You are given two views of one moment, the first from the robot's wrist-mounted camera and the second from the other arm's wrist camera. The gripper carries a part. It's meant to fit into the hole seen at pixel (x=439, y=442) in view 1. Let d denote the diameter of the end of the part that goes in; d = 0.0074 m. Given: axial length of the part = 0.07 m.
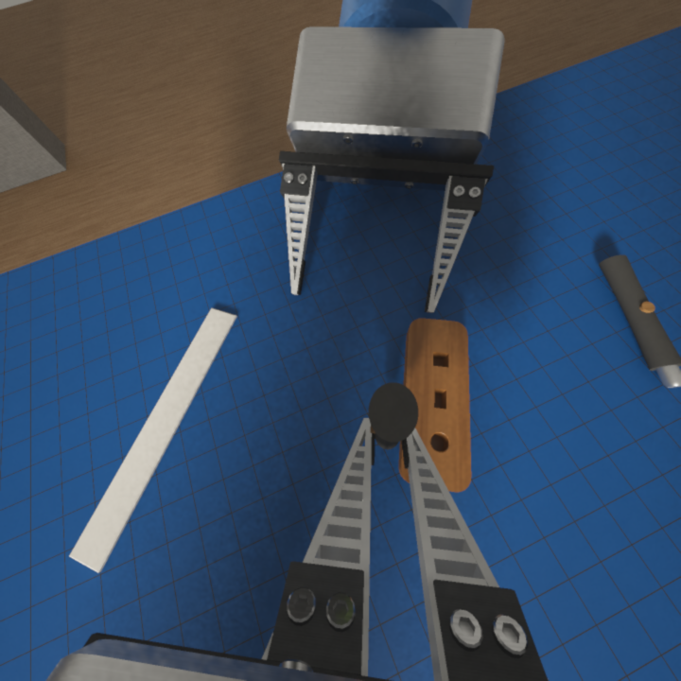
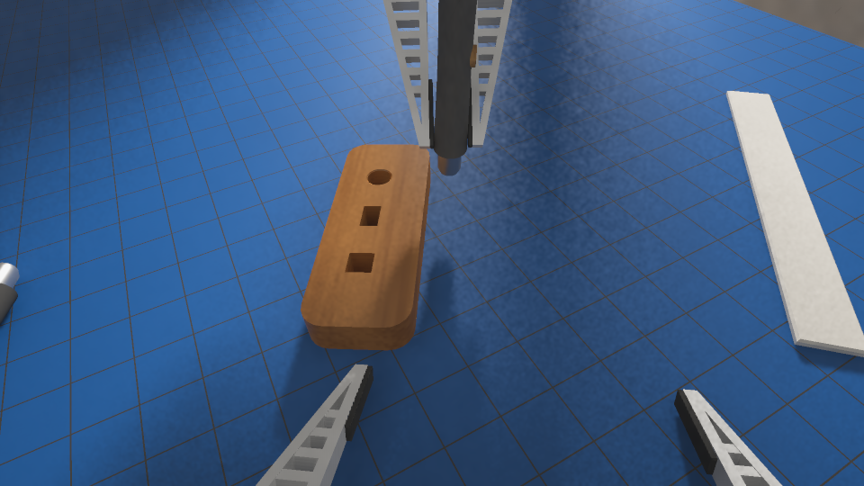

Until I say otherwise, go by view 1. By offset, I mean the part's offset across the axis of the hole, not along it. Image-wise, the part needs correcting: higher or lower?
Lower

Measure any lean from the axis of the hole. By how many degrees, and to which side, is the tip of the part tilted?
3° to the right

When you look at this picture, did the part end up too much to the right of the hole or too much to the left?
left

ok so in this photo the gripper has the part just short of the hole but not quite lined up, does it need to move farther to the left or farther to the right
farther to the right
